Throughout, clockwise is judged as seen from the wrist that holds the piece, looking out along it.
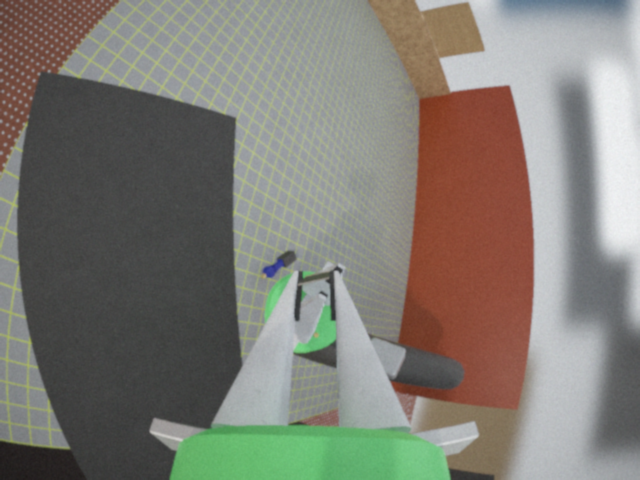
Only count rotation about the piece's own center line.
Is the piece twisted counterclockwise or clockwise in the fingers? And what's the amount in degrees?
12 deg counterclockwise
